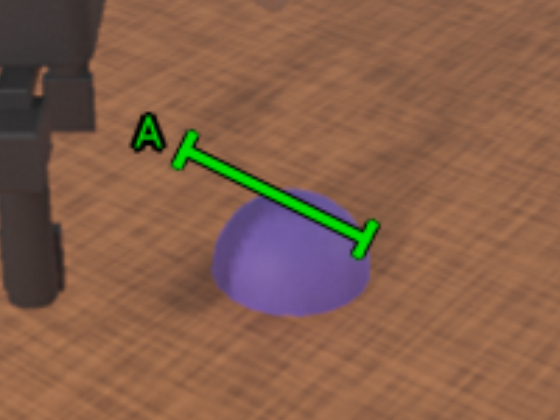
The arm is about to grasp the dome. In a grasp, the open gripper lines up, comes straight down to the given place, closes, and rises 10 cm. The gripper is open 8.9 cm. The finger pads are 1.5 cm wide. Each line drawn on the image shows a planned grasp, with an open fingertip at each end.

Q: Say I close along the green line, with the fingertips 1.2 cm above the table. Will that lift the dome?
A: No.
